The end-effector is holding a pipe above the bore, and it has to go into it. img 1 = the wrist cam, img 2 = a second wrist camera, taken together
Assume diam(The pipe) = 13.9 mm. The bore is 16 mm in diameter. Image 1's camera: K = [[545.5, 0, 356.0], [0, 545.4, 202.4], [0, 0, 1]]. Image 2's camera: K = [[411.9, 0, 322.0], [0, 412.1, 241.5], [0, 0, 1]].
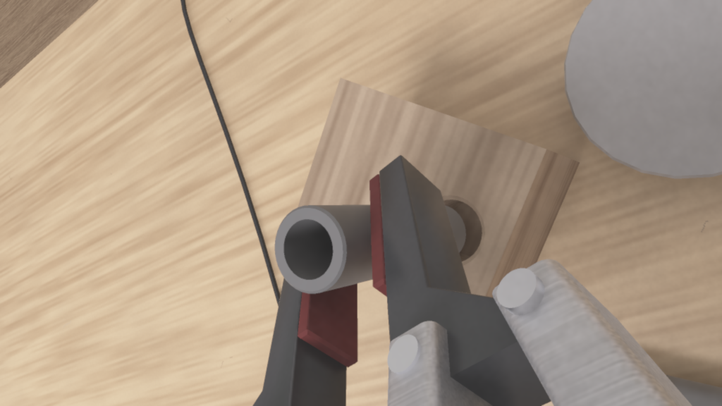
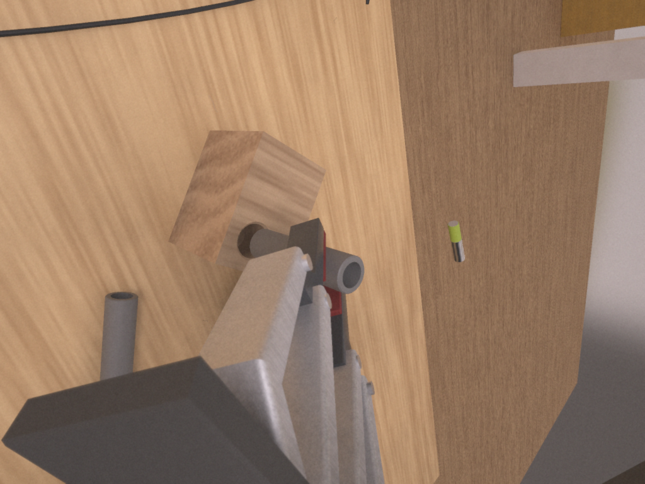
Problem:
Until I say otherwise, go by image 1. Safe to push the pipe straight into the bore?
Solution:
Yes. It's lined up and straight, so slide it straight in.
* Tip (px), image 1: [438, 233]
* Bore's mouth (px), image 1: [449, 231]
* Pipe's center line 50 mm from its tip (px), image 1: [318, 248]
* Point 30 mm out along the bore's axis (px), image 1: [395, 238]
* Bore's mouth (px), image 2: [254, 241]
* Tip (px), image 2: [263, 244]
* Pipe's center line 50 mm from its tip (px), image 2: [345, 272]
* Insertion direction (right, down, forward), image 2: [-0.68, -0.20, 0.70]
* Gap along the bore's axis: 7.0 mm
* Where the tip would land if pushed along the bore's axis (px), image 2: [254, 241]
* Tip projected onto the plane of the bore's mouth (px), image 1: [448, 231]
